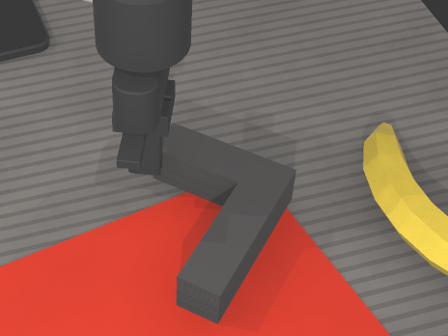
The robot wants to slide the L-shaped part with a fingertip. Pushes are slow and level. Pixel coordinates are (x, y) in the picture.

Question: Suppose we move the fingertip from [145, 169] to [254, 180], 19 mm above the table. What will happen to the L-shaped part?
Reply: It slides, and turns clockwise by about 35° (seen from above).
